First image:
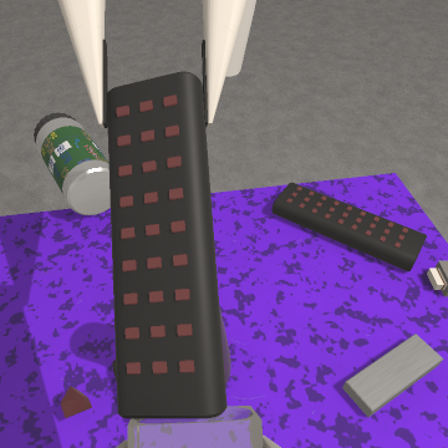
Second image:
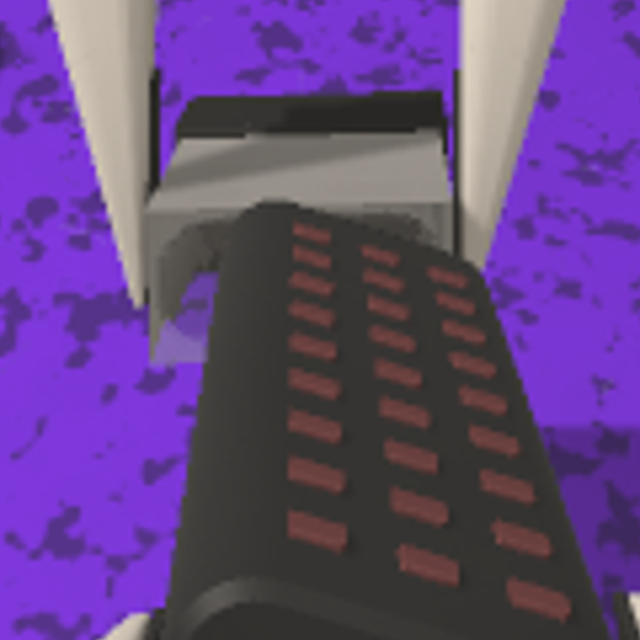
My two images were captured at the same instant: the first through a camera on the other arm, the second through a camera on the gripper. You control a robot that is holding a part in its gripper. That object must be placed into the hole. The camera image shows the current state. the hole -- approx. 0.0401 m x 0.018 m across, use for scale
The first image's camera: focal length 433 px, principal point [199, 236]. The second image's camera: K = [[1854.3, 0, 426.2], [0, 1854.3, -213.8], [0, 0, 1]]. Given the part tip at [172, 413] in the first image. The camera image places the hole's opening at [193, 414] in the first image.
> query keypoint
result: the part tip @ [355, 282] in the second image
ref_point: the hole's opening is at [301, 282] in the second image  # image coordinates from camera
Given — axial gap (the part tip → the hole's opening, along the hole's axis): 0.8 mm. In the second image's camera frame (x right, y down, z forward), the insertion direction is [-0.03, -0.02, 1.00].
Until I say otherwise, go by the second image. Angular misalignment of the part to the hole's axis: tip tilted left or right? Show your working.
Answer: Tip at [355, 282]
50 mm back along its center line: [367, 403]
If it were straight, that would be at [351, 402]
The difference has a component of 15.5 px right
At about 8.51 px/mm, that's 15.5 / 8.51 = 1.8 mm
Its back end leans asin(1.8 / 50) = 2° that way, so its tip points left
Answer: Left

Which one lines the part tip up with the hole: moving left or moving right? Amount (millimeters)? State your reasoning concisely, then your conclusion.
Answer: Tip at [355, 282], hole at [301, 282]
Gap along the axis ≈ 0.8 mm
Pushed straight in, it lands at [355, 280]
Its miss has a component of 52.9 px right
Scale that way ≈ 6.91 px/mm
Offset = 52.9 / 6.91 = 7.7 mm
Answer: Left, 7.7 mm

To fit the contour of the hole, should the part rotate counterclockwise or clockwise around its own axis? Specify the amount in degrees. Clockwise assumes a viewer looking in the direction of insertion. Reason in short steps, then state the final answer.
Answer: Across its tip, its midline runs from [234, 243] to [474, 320]
Matched to the hole, that would run from [227, 288] to [481, 276]
So it's rolled about 20° clockwise
Answer: Counterclockwise, 20°

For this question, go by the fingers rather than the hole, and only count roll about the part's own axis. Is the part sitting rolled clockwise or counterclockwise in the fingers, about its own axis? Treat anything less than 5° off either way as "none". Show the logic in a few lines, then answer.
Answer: Across its tip, its midline runs from [234, 243] to [474, 320]
Square in the fingers, that would run from [227, 288] to [481, 276]
So it's rolled about 20° clockwise
Answer: Clockwise
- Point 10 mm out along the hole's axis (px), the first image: [192, 385]
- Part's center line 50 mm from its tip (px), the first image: [164, 273]
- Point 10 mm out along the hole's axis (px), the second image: [299, 303]
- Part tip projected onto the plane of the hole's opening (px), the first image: [172, 416]
